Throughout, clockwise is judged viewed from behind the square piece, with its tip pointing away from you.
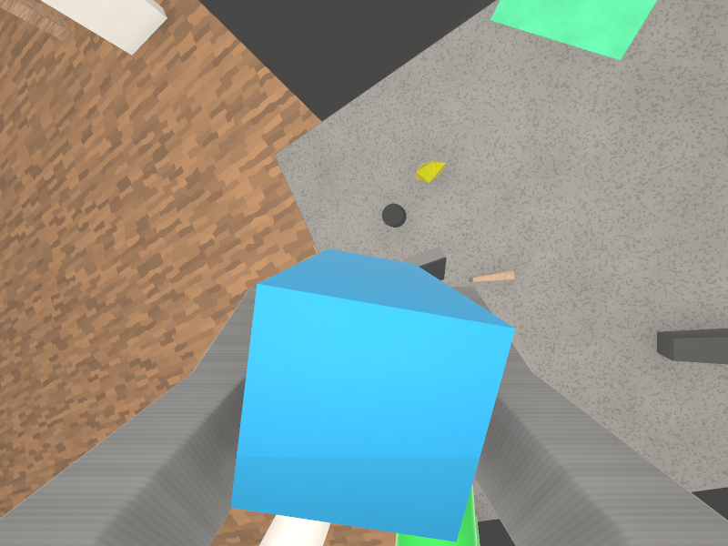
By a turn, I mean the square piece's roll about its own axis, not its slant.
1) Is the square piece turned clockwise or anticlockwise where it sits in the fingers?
clockwise
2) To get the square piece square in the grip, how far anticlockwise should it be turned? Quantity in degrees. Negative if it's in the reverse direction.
10
